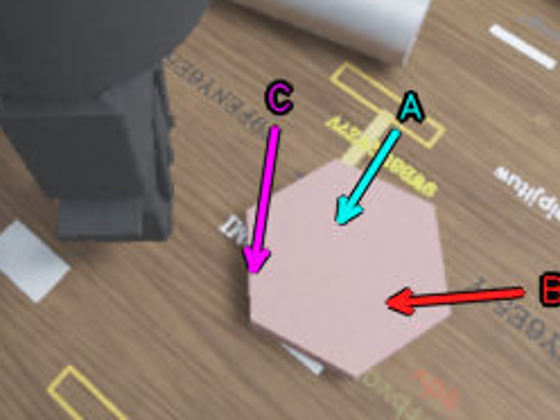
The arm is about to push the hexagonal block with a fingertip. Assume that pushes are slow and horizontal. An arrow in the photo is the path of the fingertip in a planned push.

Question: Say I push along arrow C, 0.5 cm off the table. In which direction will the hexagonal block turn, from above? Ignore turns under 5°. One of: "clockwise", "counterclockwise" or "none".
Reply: counterclockwise
